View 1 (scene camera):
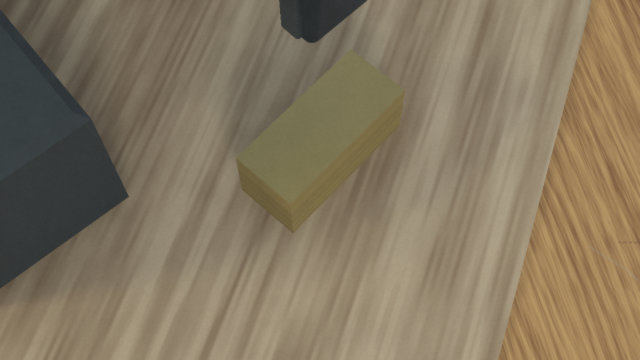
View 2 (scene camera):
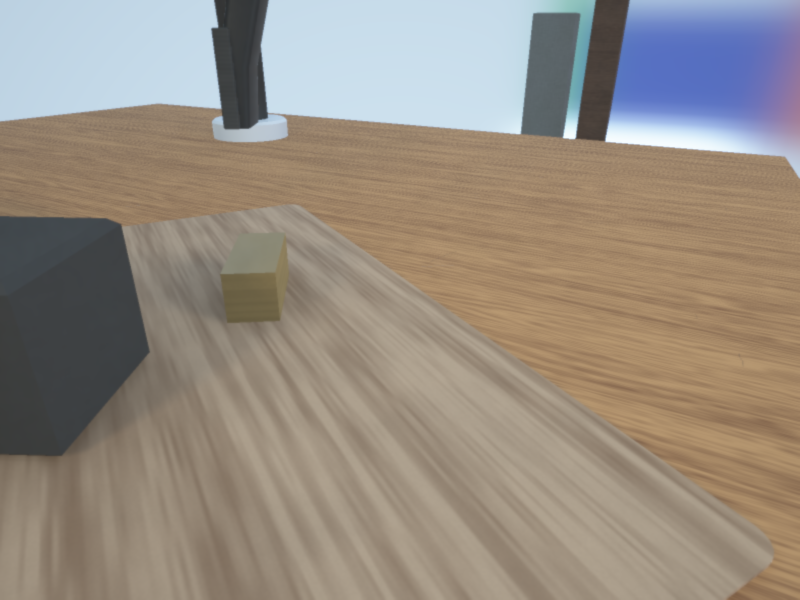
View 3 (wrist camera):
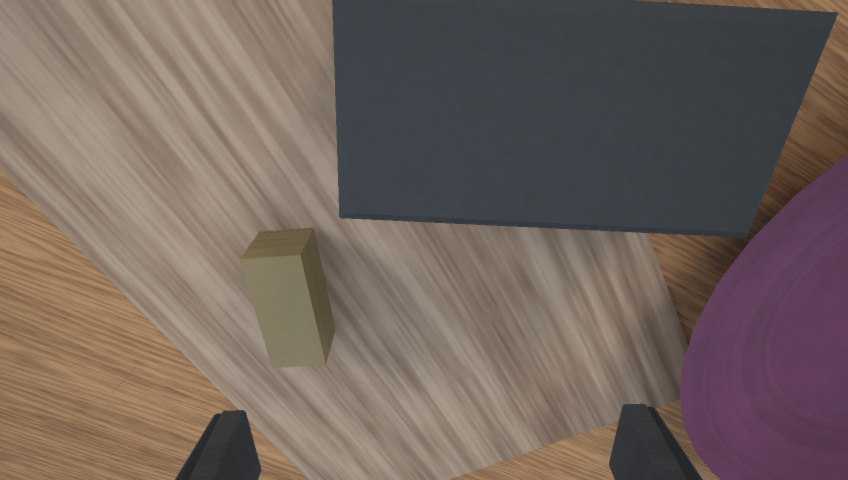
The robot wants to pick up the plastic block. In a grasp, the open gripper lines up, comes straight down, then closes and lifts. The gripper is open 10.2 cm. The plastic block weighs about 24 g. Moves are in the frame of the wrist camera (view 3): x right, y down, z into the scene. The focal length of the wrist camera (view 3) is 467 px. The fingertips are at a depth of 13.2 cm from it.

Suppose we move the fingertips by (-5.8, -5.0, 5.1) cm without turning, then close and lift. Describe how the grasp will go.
It's held firmly, and lifts cleanly.

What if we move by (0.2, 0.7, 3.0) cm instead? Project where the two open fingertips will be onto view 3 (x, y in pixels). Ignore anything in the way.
(291, 424) and (584, 420)

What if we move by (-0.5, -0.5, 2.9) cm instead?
(269, 389) and (565, 384)
